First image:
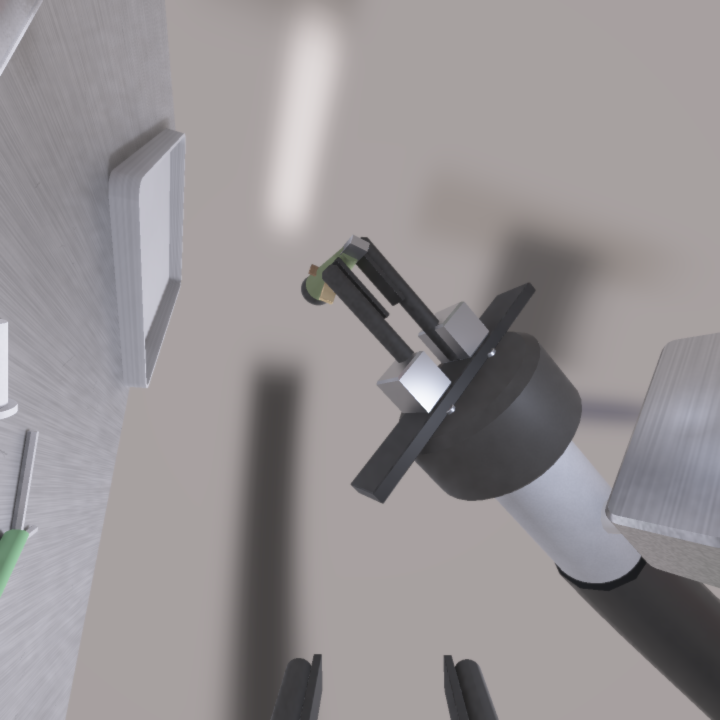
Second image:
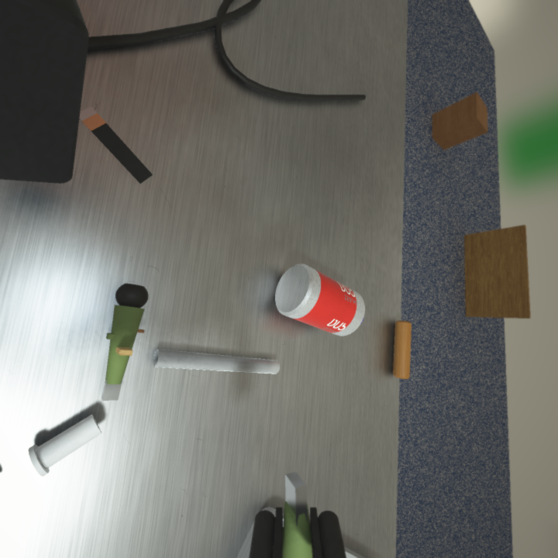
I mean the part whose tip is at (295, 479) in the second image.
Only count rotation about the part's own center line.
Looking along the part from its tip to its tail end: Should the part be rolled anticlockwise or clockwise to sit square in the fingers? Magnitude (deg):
clockwise, 26.3 degrees
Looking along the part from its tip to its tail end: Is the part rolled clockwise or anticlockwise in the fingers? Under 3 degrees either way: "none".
anticlockwise
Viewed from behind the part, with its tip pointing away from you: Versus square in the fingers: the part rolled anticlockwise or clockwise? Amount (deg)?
clockwise, 26.3 degrees
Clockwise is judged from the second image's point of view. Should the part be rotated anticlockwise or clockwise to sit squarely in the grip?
clockwise
